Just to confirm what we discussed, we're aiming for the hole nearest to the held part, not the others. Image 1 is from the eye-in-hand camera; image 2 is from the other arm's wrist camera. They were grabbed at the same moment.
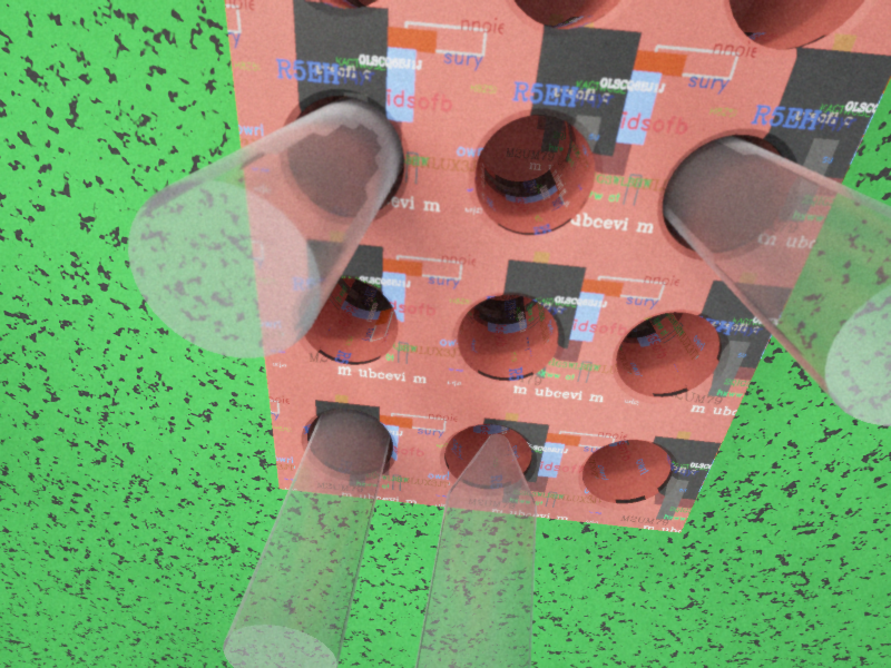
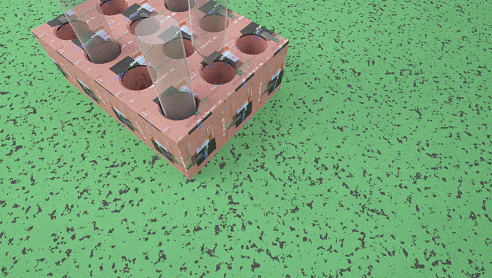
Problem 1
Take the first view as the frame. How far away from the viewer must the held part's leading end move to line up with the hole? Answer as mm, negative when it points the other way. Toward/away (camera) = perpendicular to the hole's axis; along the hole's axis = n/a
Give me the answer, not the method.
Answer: 10.9
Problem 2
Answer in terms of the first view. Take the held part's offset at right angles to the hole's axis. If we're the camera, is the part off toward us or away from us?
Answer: toward us
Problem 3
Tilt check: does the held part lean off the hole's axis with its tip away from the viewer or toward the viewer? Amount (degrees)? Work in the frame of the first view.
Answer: Toward, 10°
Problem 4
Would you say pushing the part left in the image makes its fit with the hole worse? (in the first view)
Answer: No
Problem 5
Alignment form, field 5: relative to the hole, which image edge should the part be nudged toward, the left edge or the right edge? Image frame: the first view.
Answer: Left edge
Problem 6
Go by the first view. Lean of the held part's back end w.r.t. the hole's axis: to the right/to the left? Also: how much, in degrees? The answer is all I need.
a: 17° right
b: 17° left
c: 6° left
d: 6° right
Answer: c
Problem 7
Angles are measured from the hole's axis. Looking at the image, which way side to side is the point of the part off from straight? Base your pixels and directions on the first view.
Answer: Right
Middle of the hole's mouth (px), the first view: [488, 461]
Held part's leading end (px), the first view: [498, 440]
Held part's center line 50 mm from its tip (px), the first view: [478, 617]
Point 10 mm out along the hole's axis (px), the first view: [488, 485]
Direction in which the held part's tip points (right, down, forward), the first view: [0.16, -0.64, 0.75]
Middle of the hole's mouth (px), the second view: [218, 70]
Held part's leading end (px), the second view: [208, 60]
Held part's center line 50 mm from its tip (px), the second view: [208, 12]
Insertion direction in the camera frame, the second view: [-0.03, 0.52, 0.86]
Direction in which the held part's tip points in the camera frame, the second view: [-0.12, 0.35, 0.93]
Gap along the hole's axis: 2.6 mm
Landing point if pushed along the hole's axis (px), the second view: [209, 63]
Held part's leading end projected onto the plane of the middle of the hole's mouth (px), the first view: [498, 434]
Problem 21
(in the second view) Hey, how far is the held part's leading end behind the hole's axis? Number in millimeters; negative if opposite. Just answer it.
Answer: 9.2
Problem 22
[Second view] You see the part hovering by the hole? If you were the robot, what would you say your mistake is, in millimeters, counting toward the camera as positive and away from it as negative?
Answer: -9.2 mm
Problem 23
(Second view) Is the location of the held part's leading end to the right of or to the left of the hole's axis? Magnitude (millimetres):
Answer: Left, 6.6 mm
